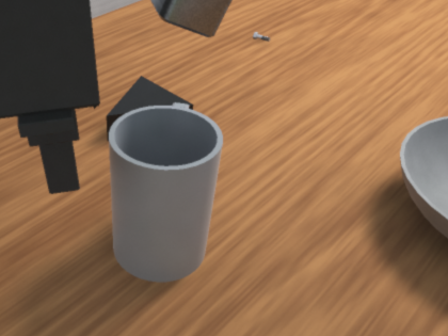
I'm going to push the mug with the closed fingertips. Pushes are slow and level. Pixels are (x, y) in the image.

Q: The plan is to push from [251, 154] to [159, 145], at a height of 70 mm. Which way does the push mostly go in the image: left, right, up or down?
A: left

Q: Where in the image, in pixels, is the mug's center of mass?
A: [163, 197]

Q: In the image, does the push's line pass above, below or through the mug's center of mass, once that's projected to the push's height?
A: Above it

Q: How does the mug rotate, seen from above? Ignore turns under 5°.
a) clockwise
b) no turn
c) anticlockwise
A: c
